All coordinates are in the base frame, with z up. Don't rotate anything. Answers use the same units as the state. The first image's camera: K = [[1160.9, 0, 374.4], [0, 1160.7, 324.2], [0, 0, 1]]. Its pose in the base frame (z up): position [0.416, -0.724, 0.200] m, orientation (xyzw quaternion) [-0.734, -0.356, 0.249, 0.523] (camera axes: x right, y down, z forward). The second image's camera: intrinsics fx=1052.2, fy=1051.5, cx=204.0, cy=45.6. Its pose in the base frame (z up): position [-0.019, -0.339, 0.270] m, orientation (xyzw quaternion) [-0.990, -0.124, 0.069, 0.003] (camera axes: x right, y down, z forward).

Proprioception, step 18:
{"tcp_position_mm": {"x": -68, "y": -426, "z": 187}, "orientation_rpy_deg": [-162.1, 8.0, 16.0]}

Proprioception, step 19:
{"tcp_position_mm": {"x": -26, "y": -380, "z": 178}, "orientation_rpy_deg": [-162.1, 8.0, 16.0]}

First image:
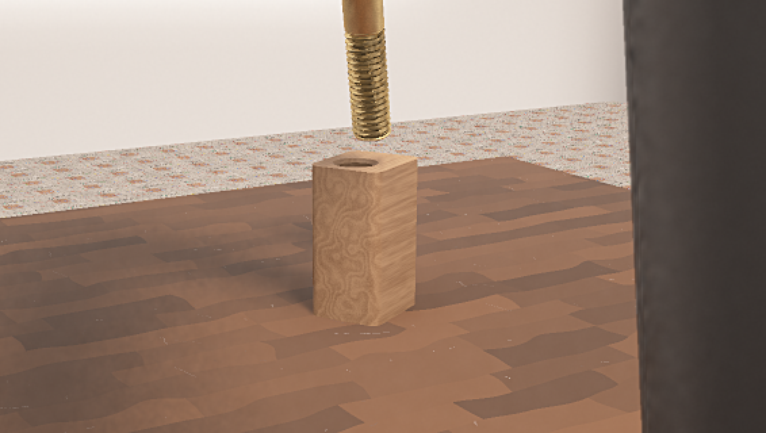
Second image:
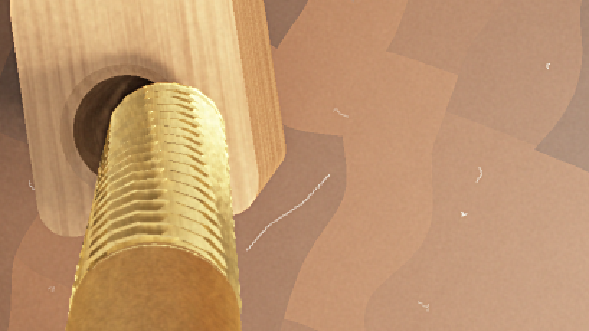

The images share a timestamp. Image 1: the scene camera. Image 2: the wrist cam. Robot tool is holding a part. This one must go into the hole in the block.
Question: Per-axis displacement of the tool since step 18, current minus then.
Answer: {"x": 42, "y": 46, "z": -9}
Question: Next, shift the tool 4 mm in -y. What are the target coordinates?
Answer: {"x": -26, "y": -384, "z": 178}
